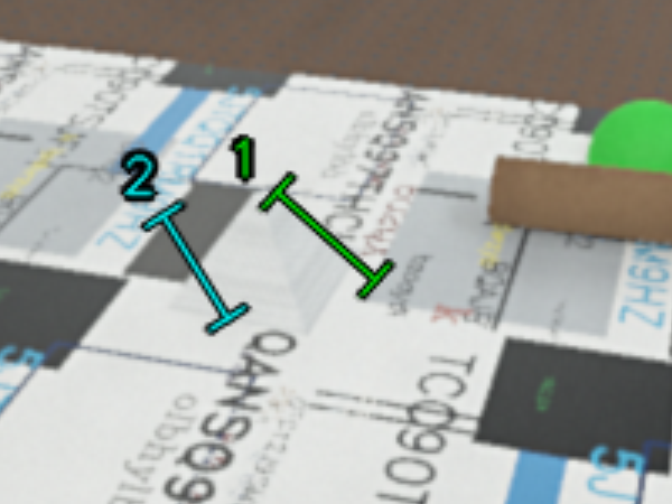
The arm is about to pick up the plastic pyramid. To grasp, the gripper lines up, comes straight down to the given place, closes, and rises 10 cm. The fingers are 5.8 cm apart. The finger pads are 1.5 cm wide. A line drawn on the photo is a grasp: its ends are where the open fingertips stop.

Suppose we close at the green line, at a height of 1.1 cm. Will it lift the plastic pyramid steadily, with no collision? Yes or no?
No
